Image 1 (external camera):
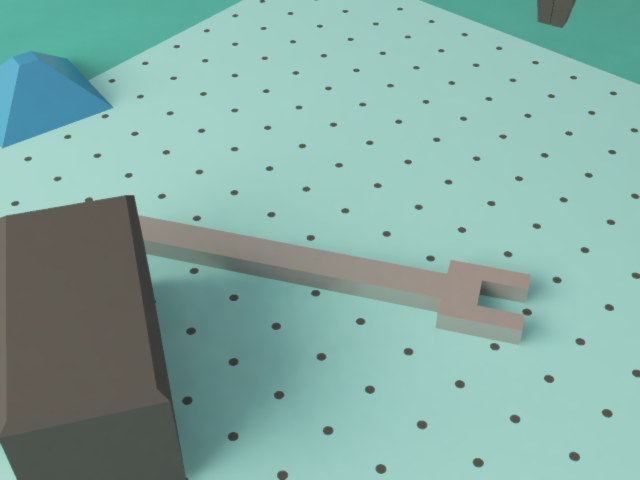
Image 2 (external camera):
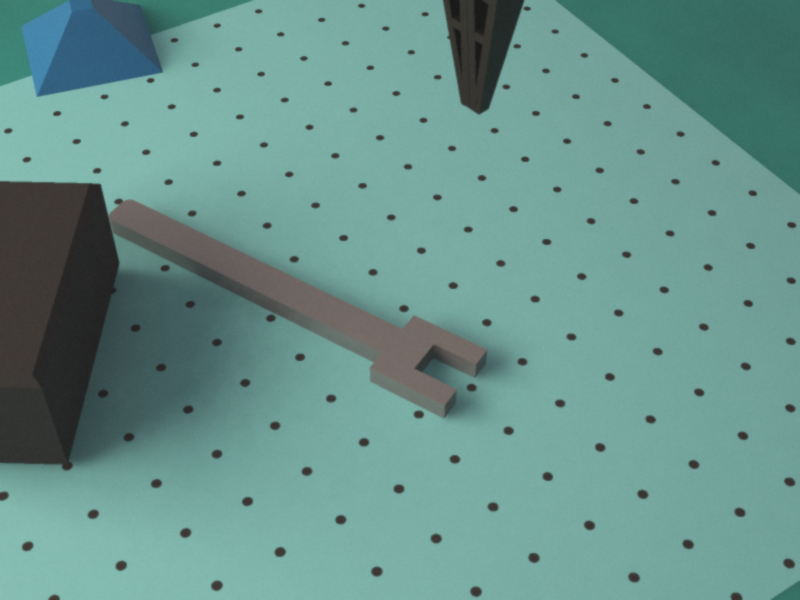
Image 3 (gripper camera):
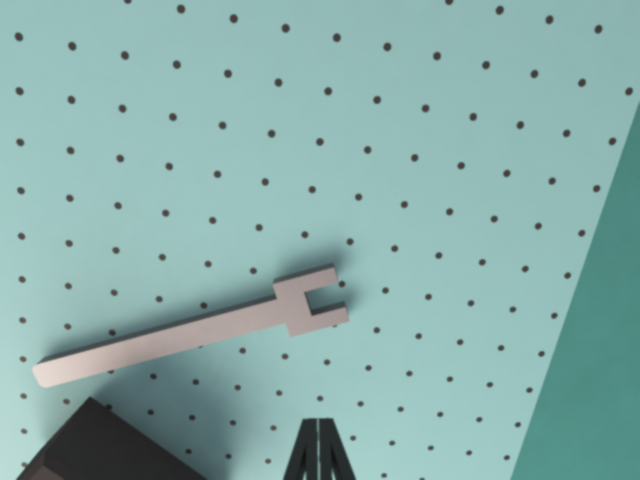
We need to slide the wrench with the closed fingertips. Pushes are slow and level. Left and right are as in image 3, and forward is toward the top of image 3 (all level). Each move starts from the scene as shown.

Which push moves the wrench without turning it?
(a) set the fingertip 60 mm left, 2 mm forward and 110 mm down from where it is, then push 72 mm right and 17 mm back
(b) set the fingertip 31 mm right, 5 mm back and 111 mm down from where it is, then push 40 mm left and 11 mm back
(b)

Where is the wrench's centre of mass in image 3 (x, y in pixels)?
(202, 329)
